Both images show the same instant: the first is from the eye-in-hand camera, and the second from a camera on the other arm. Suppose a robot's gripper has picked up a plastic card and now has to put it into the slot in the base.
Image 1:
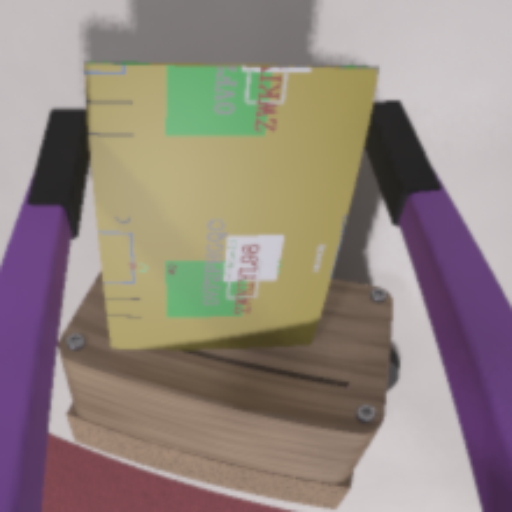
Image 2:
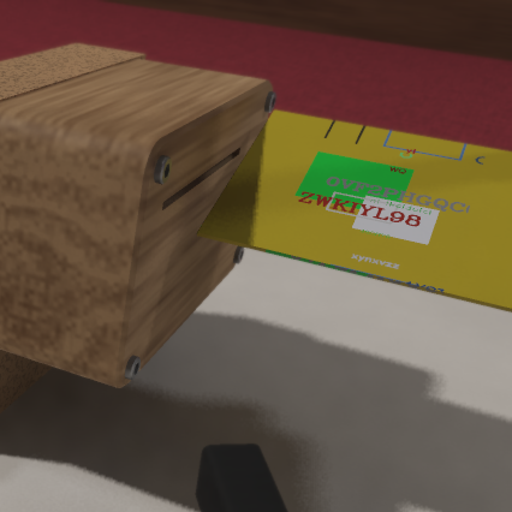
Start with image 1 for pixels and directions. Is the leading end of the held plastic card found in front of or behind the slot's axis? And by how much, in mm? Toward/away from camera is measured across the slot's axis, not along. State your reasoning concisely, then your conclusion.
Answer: Image 1: tip at (212, 348), slot at (249, 365)
Image 2: tip at (238, 167), slot at (205, 175)
Let g be the gap along the axis, d the offset away from image 1's camera, and s the offset to the right in image 1
s ≈ -10.4 mm
In image 1 it looks 3.0 mm out along the axis: 0.55 g + 0.84 d + 0.05 s = 3.0
In image 2 it looks 6.8 mm out along the axis: 0.97 g + 0.11 d - 0.23 s = 6.8
Solving: g = 4.4 mm, d = 1.3 mm
So: Behind, 1.3 mm
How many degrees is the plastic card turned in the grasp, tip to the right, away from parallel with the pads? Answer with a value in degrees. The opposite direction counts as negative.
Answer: -2
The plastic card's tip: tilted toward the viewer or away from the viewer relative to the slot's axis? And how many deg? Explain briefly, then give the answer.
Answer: If it were straight, the plastic card would be seen about 34° from end-on
It's seen about 34° from end-on
Its rear end leans 34 - 34 = 0°
So: 0°
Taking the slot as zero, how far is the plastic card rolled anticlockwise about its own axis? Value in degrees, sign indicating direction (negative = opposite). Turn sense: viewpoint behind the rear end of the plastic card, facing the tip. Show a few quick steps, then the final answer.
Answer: Across its tip, its midline runs from (116, 347) to (306, 344)
Matched to the slot, that would run from (123, 323) to (306, 369)
So it's rolled about 19° anticlockwise
So: 19
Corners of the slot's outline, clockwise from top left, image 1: (156, 338), (347, 381), (346, 387), (153, 343)
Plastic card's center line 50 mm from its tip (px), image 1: (224, 215)
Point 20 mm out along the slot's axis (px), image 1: (256, 323)
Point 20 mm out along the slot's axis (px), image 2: (294, 194)
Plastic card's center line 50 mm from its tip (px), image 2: (469, 215)
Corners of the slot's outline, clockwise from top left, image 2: (164, 201), (240, 147), (238, 154), (162, 210)
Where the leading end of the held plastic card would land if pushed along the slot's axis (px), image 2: (219, 163)
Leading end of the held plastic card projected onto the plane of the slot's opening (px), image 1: (211, 357)
